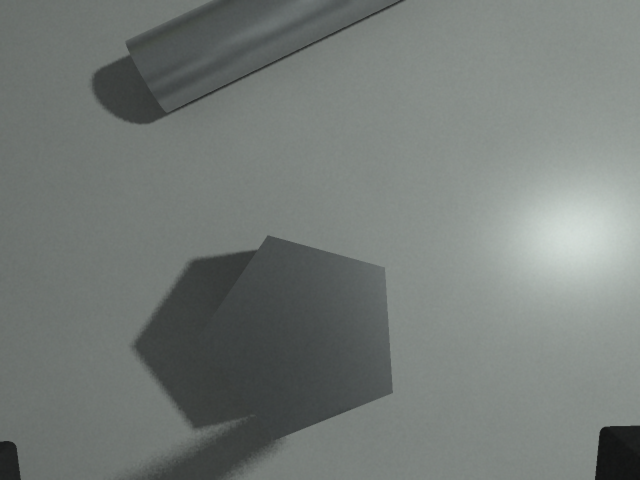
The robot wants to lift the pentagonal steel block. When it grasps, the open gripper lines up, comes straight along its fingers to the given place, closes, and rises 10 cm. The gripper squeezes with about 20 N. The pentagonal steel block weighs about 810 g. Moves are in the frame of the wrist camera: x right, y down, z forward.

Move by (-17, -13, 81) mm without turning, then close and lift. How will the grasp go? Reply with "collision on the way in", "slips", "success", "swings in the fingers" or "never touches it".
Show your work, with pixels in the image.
Open fingertips: (127, 319) and (414, 314)
Their height above the table: 12 mm
Way in: clear.
The fingers overlap it by 30 mm from their tips.
Width at the pads: 59 mm
Once gripped, the pads press on it head-on.
Weight: about 810 g
Center of mass: (304, 327)
The pads can hold that.
Answer: success
